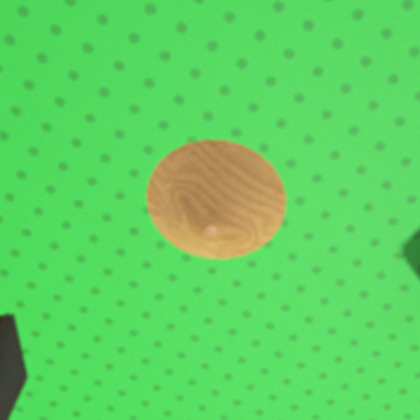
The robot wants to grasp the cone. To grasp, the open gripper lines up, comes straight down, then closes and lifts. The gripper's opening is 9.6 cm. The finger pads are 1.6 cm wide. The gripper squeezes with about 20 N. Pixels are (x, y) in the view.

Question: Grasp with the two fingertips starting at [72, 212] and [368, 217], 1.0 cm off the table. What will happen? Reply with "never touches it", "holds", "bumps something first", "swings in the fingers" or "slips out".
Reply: slips out
